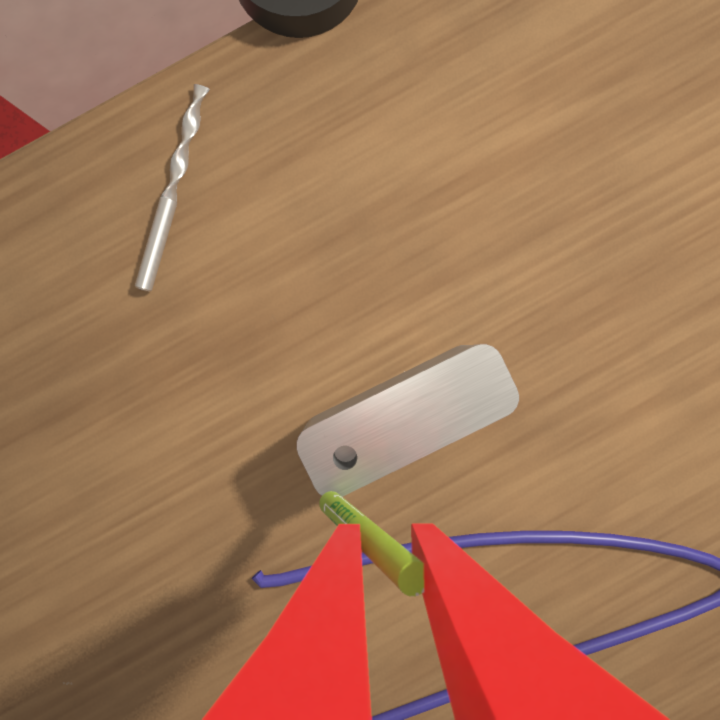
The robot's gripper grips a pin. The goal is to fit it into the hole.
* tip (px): [330, 502]
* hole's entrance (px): [345, 457]
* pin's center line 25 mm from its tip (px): [355, 525]
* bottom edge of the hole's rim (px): [345, 470]
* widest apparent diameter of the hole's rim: 25 px
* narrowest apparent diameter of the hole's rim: 24 px
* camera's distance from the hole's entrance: 18.5 cm
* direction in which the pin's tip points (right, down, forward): [-0.32, 0.00, 0.95]
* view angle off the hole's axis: 11°
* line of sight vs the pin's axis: 21°
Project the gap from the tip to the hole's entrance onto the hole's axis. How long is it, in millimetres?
Can't tell exactly when looking along the axis: probably 0 to 19 mm. A side view would help.
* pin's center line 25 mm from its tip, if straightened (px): [327, 527]
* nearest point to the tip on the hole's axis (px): [345, 459]
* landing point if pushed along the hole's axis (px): [330, 500]
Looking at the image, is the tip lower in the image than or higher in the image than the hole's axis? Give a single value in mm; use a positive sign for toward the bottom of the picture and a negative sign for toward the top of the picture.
+13.3
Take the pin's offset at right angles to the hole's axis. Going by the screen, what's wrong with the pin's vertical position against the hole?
It's low
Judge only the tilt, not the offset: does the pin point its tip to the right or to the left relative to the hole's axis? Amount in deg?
17° left
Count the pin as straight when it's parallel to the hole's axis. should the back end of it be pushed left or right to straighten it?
left
